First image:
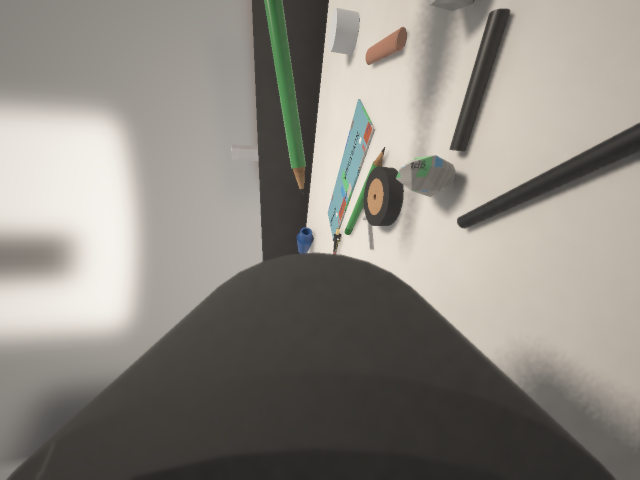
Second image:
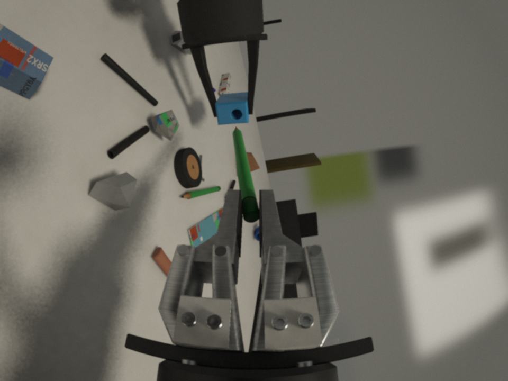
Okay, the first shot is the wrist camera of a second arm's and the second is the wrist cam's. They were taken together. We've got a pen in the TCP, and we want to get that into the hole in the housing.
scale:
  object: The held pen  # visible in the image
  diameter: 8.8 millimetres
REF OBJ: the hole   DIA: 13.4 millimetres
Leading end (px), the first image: (302, 195)
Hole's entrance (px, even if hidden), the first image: (308, 260)
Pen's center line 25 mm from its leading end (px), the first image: (296, 153)
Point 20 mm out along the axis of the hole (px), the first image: (308, 233)
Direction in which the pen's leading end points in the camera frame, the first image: [0.13, 0.94, 0.33]
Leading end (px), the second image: (236, 126)
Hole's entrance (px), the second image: (236, 114)
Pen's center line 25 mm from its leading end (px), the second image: (237, 137)
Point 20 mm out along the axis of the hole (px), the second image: (235, 120)
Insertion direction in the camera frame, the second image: [0.01, -0.64, 0.76]
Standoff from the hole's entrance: 45.3 mm
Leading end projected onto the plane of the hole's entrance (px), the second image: (238, 112)
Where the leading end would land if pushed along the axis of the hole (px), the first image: (303, 261)
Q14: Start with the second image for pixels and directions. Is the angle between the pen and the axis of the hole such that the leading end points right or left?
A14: Left
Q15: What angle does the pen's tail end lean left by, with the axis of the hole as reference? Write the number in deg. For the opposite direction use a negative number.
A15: -8
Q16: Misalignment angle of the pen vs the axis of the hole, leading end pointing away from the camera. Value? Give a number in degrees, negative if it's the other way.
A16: 2
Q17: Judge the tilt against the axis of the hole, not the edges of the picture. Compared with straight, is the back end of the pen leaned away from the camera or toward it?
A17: Toward the camera
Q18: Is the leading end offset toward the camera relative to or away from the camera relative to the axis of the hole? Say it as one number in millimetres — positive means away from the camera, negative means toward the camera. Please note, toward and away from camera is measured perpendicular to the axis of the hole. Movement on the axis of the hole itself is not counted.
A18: -2.9
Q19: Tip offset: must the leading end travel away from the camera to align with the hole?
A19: Yes
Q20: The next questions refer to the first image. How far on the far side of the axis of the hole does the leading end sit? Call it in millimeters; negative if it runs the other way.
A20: -1.9
